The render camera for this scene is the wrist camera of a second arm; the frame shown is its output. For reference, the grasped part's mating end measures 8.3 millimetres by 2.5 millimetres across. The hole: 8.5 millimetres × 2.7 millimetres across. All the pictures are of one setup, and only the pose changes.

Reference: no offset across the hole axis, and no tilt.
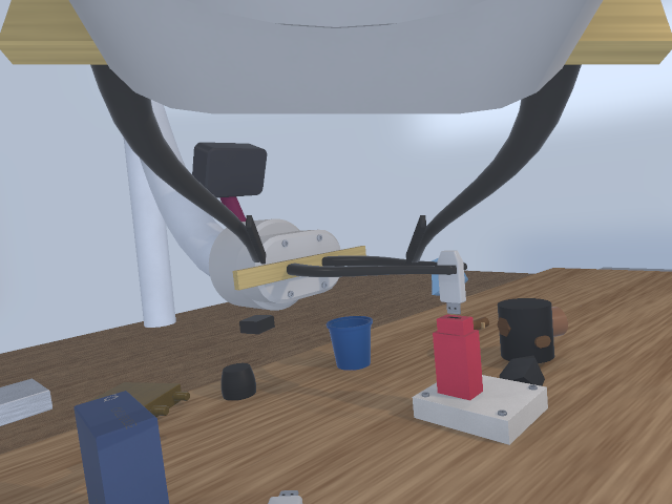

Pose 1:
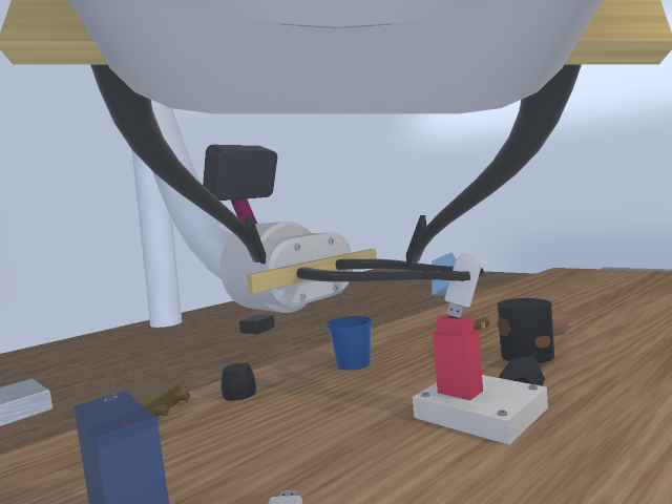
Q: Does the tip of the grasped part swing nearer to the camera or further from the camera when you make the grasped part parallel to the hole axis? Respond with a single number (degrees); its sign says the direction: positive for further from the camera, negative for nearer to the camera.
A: 11
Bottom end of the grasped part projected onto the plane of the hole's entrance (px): (453,318)
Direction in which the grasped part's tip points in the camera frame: [-0.27, 0.96, -0.01]

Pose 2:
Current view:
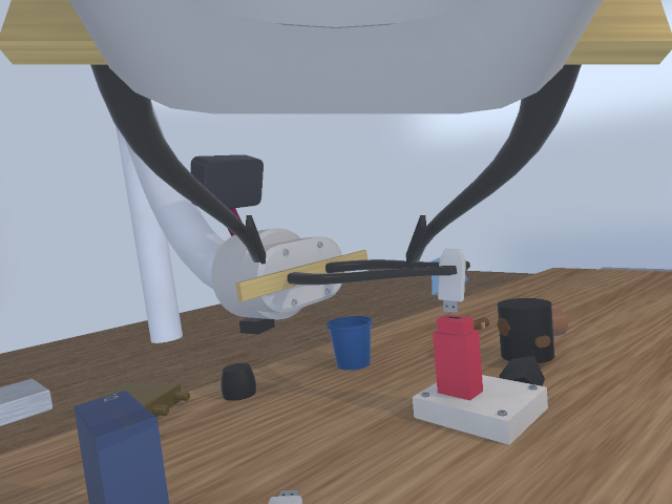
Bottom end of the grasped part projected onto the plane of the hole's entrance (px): (450,317)
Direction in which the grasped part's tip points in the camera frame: [-0.02, 0.99, 0.11]
